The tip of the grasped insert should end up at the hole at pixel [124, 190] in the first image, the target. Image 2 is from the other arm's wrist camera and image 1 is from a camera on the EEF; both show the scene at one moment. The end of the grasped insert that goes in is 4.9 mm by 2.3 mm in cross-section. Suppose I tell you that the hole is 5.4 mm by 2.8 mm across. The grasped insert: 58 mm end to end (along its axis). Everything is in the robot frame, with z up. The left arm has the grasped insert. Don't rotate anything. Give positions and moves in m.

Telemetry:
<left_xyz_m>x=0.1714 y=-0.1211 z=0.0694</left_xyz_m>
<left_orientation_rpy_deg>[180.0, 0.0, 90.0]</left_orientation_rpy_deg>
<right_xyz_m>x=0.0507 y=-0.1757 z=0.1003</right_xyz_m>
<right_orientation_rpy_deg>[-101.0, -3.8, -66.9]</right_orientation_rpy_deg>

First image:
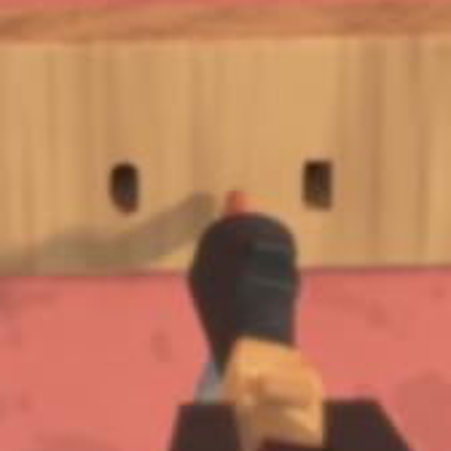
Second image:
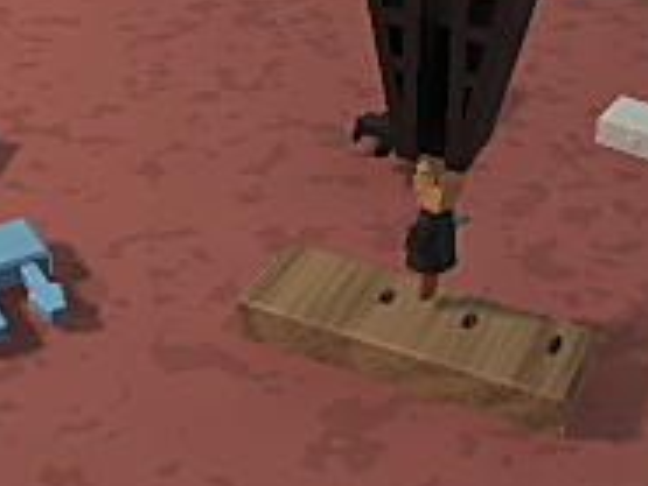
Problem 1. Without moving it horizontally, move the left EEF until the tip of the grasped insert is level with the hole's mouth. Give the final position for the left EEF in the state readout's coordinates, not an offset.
x=0.1714 y=-0.1211 z=0.0676
